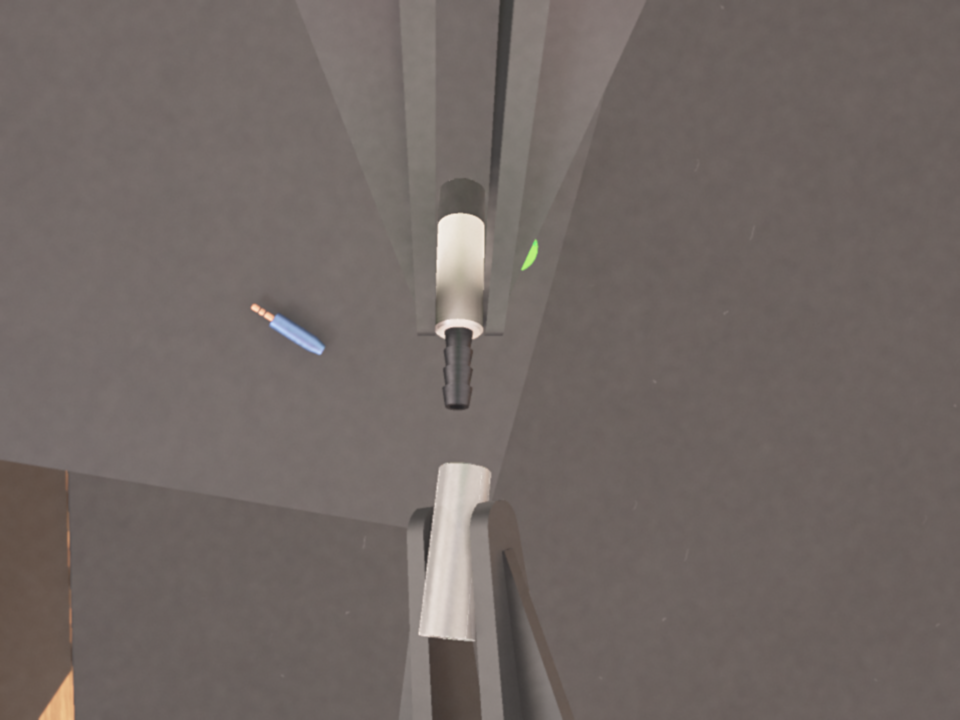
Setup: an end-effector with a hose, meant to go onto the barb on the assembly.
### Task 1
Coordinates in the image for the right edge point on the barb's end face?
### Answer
(469,407)

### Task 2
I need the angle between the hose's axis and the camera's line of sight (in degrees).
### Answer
75

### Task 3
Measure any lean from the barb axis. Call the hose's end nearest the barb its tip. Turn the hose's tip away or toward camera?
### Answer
toward

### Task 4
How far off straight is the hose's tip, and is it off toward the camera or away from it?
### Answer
3°, away from the camera

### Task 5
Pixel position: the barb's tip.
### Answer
(457,406)

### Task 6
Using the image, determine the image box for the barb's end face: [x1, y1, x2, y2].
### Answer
[444, 403, 469, 410]

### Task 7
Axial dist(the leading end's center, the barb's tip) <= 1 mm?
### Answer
No

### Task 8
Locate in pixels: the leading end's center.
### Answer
(465,469)

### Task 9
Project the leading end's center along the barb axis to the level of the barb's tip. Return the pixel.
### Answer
(466,405)

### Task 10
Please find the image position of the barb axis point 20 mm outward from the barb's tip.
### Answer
(454,516)

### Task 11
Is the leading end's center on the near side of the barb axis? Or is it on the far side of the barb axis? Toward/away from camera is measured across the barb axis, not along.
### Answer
Near side

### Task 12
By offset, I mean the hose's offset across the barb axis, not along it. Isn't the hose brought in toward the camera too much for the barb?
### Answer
Yes

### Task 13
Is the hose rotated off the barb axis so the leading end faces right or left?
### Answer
Right

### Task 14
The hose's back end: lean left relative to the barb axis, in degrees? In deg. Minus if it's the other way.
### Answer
5
